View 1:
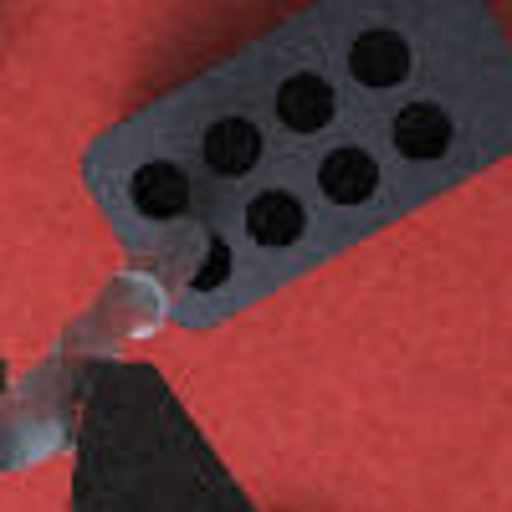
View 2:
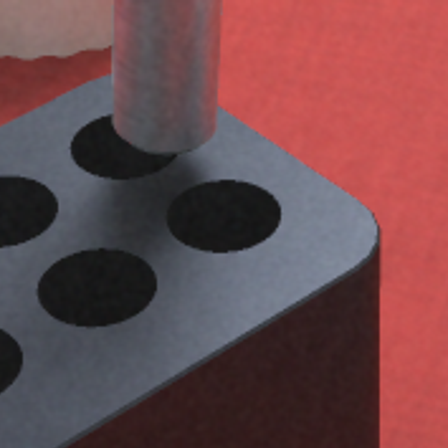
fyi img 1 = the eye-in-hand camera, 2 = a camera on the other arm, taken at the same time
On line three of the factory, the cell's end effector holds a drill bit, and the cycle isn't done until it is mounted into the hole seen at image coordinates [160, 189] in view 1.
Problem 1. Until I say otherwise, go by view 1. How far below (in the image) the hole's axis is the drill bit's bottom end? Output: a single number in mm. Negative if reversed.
9

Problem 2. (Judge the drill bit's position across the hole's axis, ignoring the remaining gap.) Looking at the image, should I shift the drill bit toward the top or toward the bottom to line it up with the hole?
Shift it toward the top of the image.

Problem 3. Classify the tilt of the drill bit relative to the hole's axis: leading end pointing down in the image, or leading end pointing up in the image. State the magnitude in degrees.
3° up

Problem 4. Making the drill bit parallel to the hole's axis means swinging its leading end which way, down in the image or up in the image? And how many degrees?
3° down

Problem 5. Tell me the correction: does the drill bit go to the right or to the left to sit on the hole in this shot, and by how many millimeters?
To the left, 4 millimeters

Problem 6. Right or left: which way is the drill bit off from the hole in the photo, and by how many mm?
Right, 4 mm

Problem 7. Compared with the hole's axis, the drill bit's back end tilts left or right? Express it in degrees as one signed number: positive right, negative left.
-7

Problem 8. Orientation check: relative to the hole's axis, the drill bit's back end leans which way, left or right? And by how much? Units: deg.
7° left
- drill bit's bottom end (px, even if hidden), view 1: (182, 242)
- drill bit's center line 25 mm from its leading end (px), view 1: (160, 269)
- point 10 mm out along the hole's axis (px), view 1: (157, 195)
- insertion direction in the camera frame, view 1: [0.06, -0.11, 0.99]
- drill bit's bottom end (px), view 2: (164, 132)
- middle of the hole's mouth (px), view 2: (223, 215)
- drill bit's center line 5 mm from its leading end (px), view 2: (165, 87)
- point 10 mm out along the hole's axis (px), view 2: (217, 130)
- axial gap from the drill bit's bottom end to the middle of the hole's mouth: 4 mm
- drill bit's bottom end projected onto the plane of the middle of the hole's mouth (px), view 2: (167, 163)
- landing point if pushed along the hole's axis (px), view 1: (182, 240)
